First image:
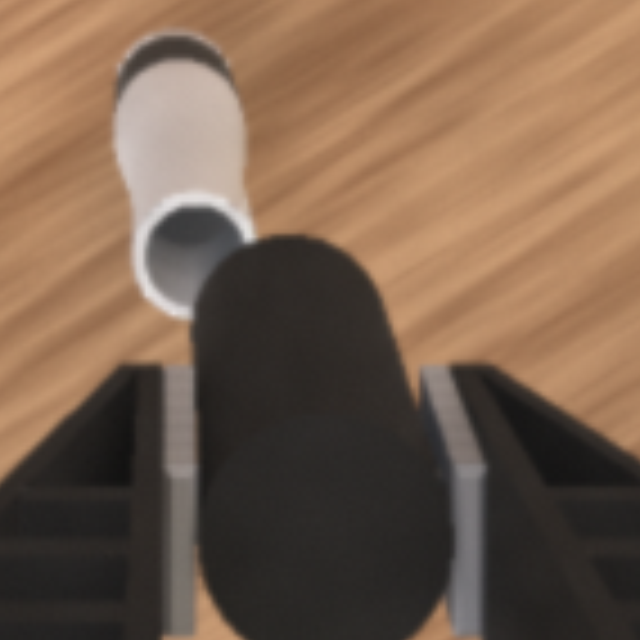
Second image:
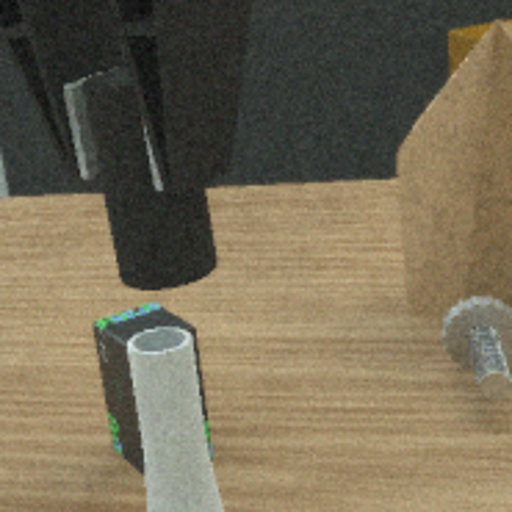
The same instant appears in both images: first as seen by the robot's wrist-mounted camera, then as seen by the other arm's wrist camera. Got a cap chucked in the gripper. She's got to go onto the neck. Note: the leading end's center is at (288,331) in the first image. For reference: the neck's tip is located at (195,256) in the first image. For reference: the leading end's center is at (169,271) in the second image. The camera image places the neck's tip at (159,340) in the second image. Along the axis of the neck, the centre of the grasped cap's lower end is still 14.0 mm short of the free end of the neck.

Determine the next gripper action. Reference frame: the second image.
Tilt the cap's back end 2° right, pivoting on its leading end. Move the cap 3.2 mm left and 6.0 mm to the far side. Then push it straight on.
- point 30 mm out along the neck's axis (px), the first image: (214,400)
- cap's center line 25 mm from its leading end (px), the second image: (140,116)
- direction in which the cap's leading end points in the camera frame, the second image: [0.19, 0.92, 0.34]
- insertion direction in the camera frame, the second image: [0.15, 0.93, 0.35]
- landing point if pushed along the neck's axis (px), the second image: (180,352)
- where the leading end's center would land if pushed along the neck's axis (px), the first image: (273,270)
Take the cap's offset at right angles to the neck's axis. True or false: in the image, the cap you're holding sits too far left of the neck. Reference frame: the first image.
False
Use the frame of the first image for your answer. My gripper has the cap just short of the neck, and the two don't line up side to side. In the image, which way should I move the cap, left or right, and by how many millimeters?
Left, 6.3 mm
